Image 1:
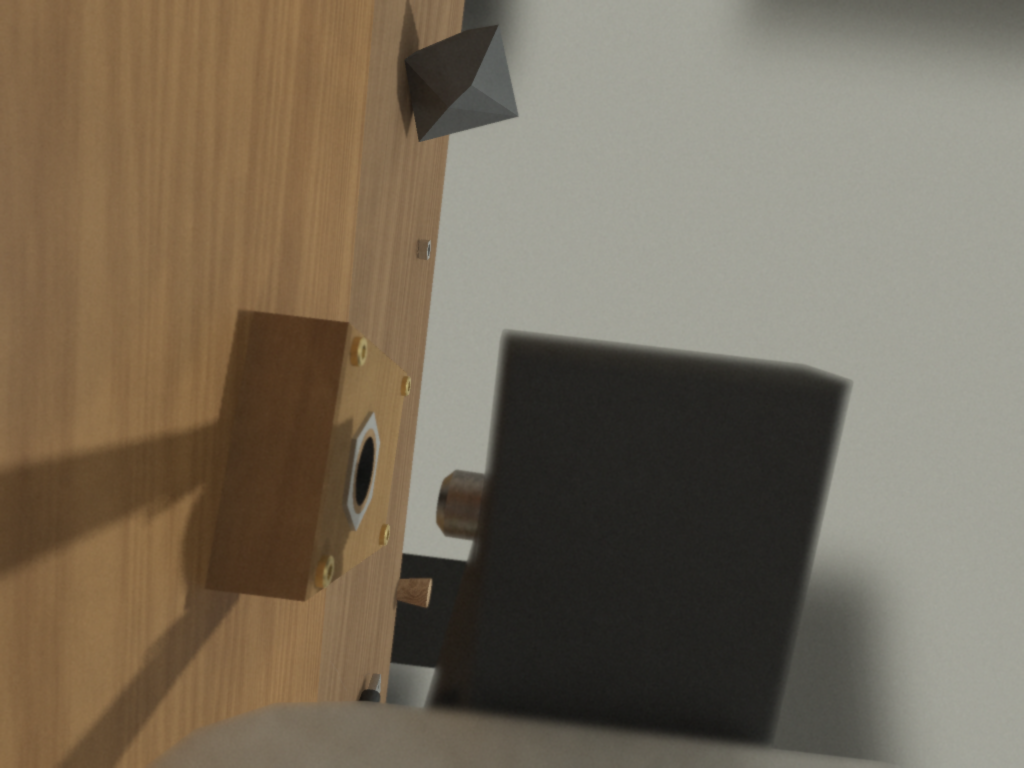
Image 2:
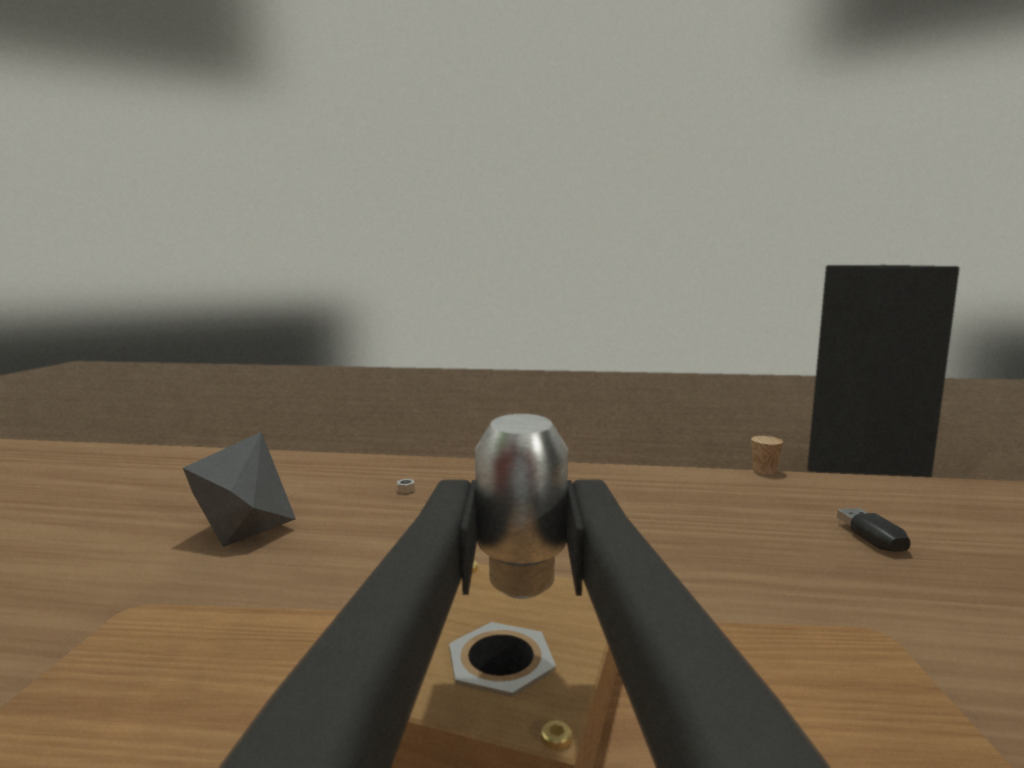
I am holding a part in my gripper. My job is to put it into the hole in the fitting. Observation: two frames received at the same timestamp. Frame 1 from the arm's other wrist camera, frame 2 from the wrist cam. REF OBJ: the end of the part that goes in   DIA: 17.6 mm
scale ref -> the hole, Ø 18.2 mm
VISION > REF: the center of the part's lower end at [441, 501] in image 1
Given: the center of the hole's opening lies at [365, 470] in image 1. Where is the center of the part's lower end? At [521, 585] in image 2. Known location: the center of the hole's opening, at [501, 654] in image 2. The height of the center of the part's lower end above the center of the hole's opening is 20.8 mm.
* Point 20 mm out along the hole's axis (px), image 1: [440, 480]
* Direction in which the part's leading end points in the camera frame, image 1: [-0.99, -0.13, 0.08]
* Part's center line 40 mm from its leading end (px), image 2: [521, 446]
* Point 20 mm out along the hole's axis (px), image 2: [500, 588]
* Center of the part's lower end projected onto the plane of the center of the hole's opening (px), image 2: [522, 653]
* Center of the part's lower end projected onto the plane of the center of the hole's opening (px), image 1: [363, 491]
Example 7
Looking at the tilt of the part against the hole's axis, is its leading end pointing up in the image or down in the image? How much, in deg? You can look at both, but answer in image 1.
Up, 1°
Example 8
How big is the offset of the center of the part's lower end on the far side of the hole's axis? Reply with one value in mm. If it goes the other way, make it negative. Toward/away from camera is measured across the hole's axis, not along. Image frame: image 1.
2.3
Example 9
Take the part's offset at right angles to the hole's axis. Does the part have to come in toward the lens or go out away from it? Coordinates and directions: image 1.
in
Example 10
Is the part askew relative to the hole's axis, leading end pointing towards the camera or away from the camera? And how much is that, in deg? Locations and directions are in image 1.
Away, 4°
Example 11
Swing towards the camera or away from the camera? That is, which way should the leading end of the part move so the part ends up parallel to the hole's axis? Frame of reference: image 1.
Towards
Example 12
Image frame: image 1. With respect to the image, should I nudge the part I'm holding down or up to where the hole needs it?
up
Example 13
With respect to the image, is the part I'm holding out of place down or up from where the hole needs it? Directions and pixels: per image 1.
down
